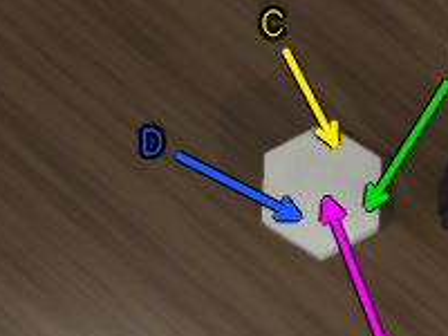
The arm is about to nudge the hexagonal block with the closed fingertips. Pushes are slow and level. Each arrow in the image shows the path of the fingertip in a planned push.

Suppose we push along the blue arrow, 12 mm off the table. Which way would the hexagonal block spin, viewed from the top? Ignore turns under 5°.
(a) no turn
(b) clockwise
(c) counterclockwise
c
